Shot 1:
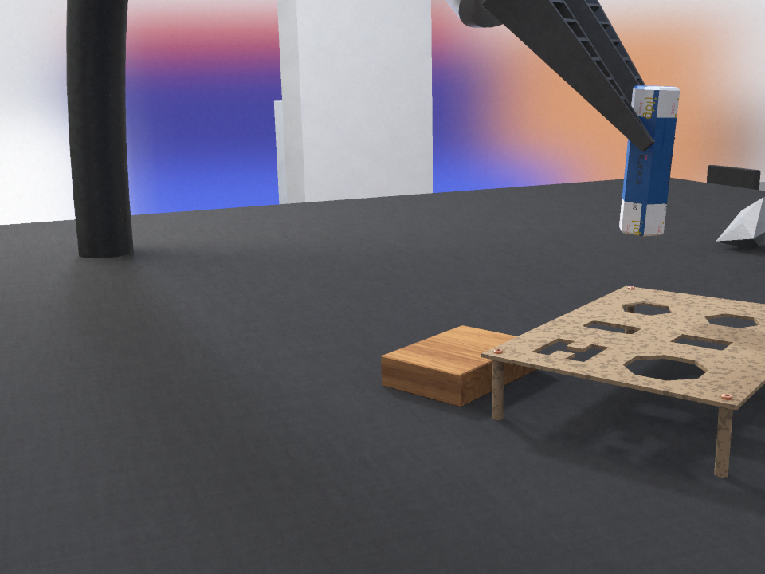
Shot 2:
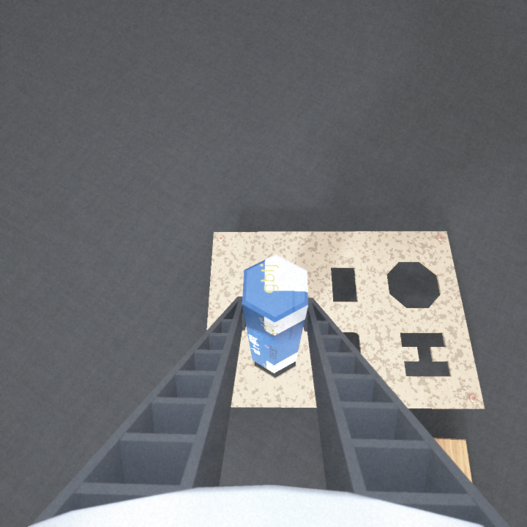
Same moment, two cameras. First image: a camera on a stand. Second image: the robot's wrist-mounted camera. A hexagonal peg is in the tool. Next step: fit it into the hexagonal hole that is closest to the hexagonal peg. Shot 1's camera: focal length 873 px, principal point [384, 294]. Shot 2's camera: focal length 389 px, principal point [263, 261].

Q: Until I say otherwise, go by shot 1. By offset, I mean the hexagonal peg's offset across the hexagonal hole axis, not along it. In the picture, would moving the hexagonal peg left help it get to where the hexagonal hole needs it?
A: No
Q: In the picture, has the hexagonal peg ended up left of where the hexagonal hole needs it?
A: Yes
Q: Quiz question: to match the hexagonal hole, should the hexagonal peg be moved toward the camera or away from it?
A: Toward it
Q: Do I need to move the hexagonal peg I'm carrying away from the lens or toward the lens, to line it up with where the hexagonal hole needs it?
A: I need to move it toward the lens.
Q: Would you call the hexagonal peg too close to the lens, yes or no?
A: No
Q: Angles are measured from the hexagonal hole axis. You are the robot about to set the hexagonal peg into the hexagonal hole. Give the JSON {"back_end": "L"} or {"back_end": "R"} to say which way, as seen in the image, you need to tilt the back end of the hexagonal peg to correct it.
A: {"back_end": "L"}
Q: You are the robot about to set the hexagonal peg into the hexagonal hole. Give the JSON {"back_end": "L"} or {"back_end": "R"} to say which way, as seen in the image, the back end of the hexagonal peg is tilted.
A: {"back_end": "R"}
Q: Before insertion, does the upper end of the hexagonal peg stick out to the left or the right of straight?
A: right
